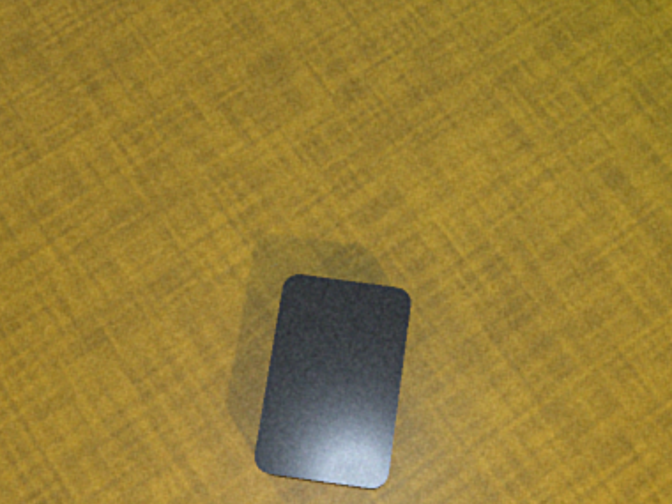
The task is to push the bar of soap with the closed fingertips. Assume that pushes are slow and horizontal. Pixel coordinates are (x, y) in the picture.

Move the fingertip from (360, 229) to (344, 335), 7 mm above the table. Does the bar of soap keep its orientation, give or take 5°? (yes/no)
yes

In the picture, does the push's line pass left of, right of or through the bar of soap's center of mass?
Through it
